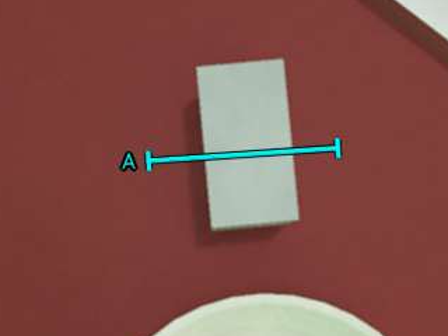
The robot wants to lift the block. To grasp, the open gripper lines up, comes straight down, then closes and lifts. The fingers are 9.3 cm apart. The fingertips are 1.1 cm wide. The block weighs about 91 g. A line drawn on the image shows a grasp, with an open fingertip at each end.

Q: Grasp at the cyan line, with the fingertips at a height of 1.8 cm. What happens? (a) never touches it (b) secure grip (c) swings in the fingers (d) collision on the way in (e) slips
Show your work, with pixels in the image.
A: Open fingertips: (148, 160) and (337, 148)
Way in: clear.
The fingers overlap it by 1.8 cm from their tips.
Width at the pads: 3.8 cm
Once gripped, the pads press on it head-on.
Weight: about 91 g
Center of mass: (244, 151), 0.1 cm horizontally from the middle of where it's gripped
The pads can hold that.
Answer: b
